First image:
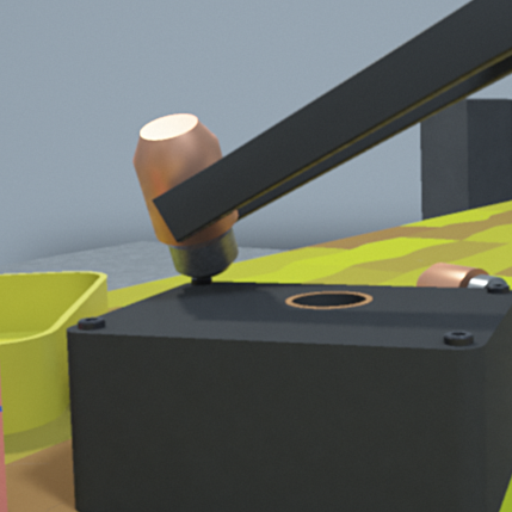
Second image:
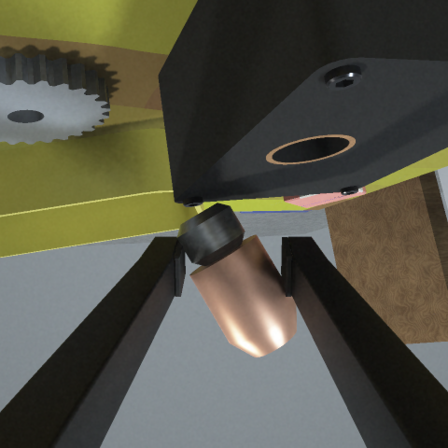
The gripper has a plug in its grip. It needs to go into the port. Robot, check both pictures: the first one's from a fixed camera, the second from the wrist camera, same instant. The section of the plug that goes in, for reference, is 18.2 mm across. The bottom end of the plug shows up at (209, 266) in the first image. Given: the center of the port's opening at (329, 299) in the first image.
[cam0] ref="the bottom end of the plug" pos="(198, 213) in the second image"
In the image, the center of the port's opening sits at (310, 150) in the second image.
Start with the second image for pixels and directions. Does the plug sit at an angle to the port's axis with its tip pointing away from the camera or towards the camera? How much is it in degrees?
towards, 13°
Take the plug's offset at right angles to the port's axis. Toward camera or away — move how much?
29.9 mm toward the camera.
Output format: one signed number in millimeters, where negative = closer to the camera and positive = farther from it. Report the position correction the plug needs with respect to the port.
-29.9
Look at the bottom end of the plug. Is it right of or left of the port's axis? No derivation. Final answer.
left
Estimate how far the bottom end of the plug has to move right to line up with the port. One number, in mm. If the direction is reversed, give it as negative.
+32.0
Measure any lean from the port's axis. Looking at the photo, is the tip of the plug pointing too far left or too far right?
It's pointing too far left.
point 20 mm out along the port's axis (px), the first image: (327, 221)
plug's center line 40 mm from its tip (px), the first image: (172, 138)
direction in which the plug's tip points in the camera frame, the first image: [0.16, 0.87, 0.46]
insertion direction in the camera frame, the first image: [0.02, 1.00, 0.08]
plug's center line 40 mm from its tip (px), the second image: (268, 331)
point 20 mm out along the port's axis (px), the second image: (326, 231)
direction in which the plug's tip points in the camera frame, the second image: [-0.51, -0.86, 0.05]
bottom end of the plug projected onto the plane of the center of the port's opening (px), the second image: (196, 196)
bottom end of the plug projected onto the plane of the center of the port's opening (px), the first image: (209, 284)
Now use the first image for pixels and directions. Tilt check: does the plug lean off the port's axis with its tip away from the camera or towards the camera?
away
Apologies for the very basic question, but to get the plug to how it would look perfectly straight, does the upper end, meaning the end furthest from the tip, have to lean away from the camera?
Yes
